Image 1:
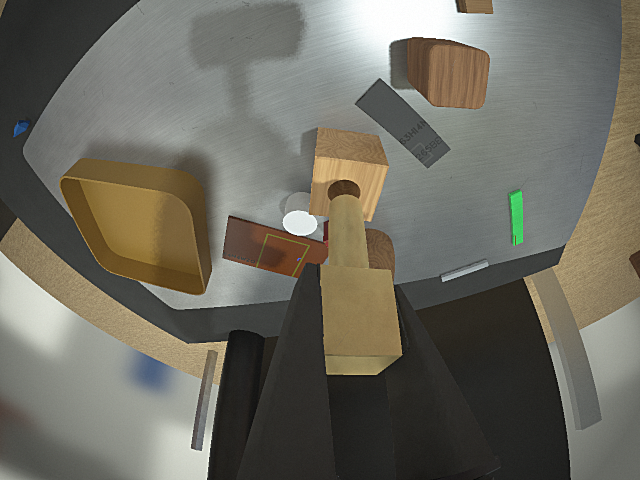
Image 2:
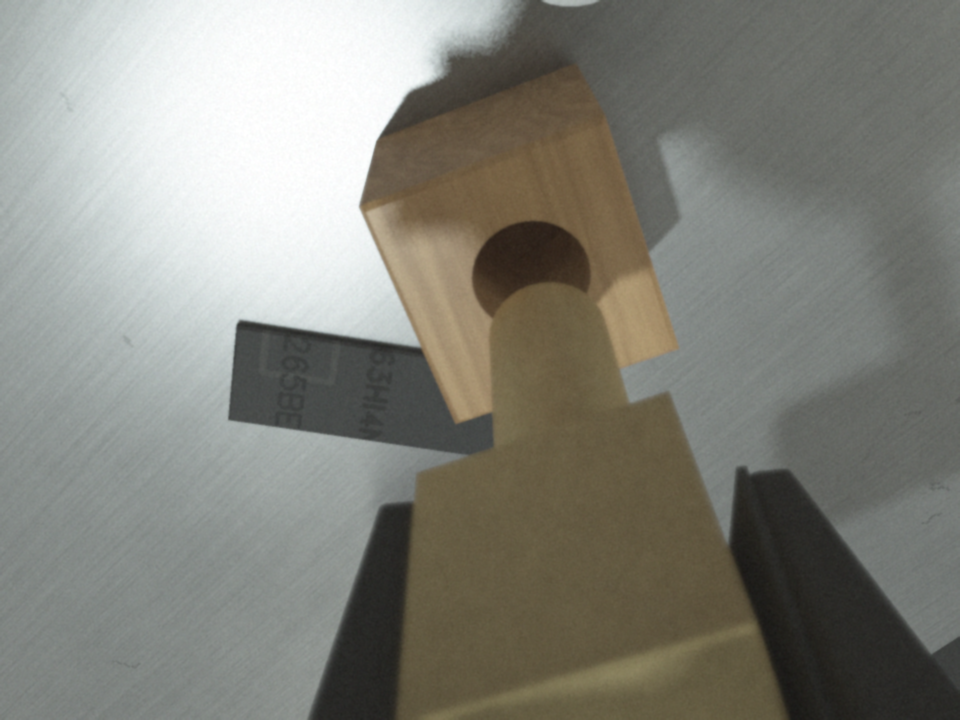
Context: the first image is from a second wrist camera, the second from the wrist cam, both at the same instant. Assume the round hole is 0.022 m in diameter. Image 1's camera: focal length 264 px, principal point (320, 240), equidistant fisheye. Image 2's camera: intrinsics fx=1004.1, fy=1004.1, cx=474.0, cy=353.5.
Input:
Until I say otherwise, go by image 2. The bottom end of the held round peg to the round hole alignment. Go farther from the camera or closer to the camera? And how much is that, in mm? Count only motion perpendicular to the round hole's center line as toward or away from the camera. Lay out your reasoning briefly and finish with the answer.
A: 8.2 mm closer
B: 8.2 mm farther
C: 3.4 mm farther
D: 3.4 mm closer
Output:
Image 2: tip at (547, 332), round hole at (531, 277)
Image 1: tip at (345, 205), round hole at (344, 193)
Let g be the gap along the axis, d the offset away from image 2's camera, and s the offset to the right in image 2
s ≈ 1.0 mm
In image 2 it looks 9.7 mm out along the axis: 0.39 g + 0.92 d - 0.01 s = 9.7
In image 1 it looks 7.5 mm out along the axis: 0.61 g - 0.74 d - 0.29 s = 7.5
Solving: g = 16.9 mm, d = 3.4 mm
Final answer: D
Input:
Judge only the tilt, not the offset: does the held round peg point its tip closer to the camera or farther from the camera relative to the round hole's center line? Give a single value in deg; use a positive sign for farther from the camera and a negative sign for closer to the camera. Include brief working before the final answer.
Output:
Tip at (547, 332)
50 mm back along its center line: (575, 501)
If it were straight, that would be at (580, 504)
The difference has a component of 3.2 px closer to the camera
At about 6.49 px/mm, that's 3.2 / 6.49 = 0.5 mm
Its back end leans asin(0.5 / 50) = 1° that way, so its tip points farther from the camera
Final answer: 1
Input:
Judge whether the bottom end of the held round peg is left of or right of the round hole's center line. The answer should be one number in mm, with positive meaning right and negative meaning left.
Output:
1.0
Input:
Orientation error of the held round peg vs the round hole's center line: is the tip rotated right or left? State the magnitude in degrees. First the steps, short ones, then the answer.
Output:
Tip at (547, 332)
50 mm back along its center line: (575, 501)
If it were straight, that would be at (580, 504)
The difference has a component of 3.7 px left
At about 7.94 px/mm, that's 3.7 / 7.94 = 0.5 mm
Its back end leans asin(0.5 / 50) = 1° that way, so its tip points right
Final answer: 1° right
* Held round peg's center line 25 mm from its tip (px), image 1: (347, 235)
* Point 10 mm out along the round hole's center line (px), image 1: (344, 202)
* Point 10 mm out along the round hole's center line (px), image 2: (535, 299)
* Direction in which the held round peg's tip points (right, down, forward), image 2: [-0.01, -0.45, 0.89]
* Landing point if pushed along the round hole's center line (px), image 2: (539, 292)
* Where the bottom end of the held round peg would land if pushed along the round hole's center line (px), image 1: (344, 188)
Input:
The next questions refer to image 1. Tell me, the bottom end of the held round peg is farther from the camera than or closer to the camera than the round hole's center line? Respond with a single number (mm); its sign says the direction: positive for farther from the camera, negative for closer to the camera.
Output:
-3.5
